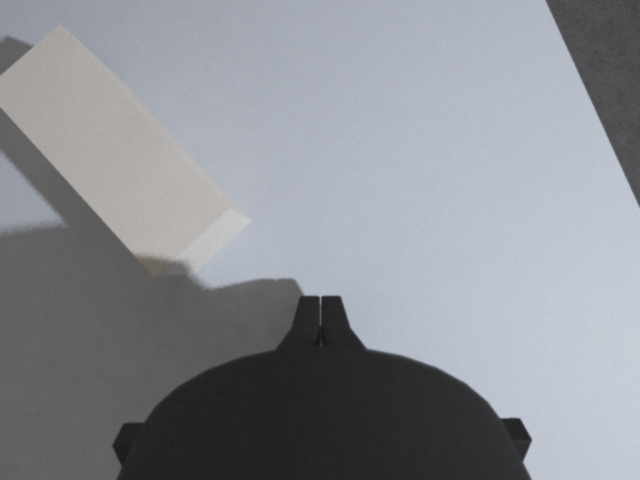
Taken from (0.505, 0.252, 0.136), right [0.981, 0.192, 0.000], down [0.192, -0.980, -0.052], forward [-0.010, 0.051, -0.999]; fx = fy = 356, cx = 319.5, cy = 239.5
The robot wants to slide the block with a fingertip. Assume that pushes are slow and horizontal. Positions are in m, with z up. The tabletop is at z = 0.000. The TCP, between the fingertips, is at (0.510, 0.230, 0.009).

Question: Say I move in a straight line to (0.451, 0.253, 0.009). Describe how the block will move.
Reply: It slides, and turns clockwise by about 10° (seen from above).
